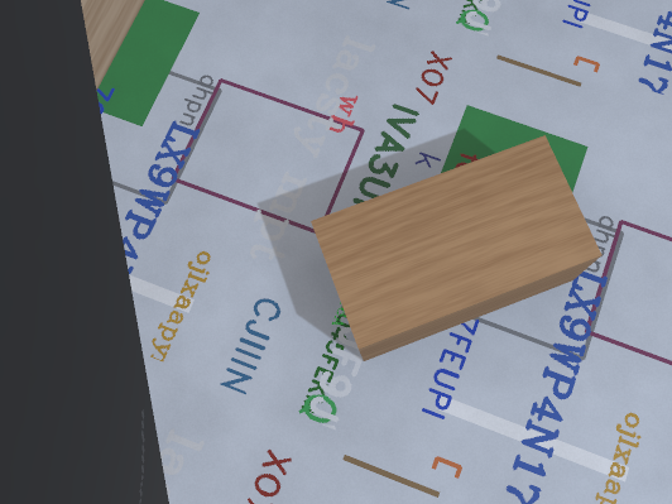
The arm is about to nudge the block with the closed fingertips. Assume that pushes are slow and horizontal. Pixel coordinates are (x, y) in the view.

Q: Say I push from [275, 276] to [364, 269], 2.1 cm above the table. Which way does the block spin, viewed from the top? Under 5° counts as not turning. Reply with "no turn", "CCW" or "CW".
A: no turn
